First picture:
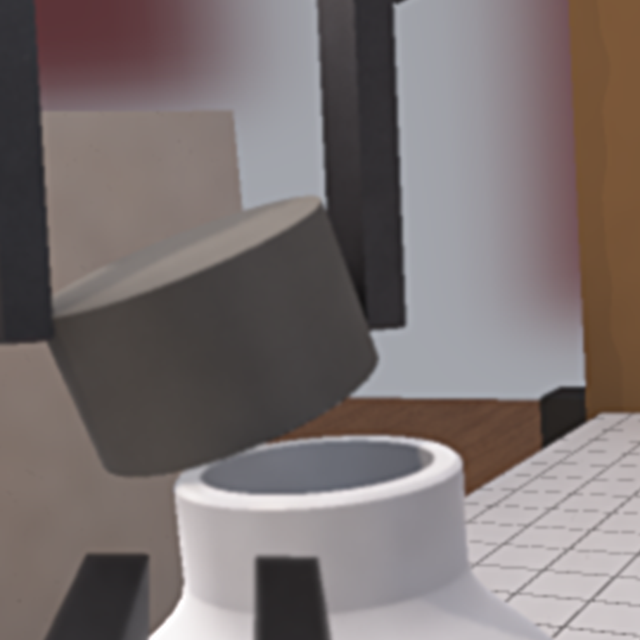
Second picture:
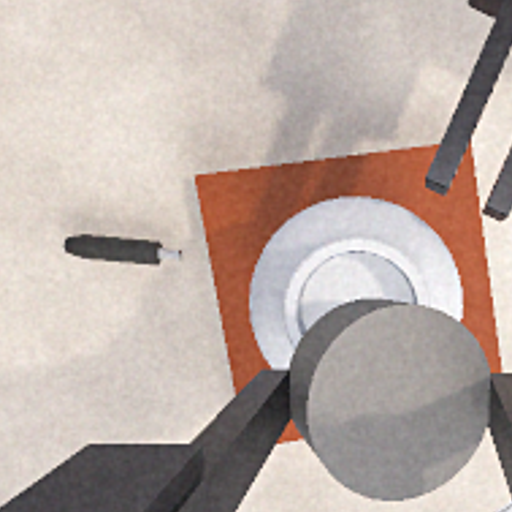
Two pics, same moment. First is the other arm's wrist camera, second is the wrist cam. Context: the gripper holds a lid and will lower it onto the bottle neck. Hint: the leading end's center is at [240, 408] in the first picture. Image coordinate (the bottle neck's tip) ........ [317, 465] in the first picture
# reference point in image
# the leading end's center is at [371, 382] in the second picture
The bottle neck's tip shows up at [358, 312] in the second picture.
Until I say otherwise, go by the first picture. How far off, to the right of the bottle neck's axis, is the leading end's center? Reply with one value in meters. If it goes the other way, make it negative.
-0.011

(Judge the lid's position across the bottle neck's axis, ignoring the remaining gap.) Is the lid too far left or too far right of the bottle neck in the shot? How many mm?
Left, 11 mm

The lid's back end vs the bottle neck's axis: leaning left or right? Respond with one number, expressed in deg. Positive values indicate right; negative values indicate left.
-16

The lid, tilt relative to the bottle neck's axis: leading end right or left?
right

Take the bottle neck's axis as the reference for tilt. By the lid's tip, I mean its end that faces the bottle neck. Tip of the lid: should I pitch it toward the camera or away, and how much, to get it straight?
Toward, 6°

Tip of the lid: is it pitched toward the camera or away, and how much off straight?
Away, 6°

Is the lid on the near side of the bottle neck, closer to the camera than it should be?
No

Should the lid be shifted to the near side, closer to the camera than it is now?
Yes

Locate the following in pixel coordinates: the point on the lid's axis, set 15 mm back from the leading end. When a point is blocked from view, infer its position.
[204, 320]

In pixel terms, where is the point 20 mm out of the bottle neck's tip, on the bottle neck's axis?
[304, 329]

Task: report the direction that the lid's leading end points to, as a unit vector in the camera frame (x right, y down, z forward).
[0.35, 0.88, 0.30]

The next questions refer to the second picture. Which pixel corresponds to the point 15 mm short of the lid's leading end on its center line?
[390, 394]

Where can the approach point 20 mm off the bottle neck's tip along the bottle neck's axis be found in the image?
[358, 317]

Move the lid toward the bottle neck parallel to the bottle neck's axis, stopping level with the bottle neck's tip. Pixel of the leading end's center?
[371, 378]

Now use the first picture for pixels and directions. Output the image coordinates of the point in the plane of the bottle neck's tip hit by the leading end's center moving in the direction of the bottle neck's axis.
[244, 450]
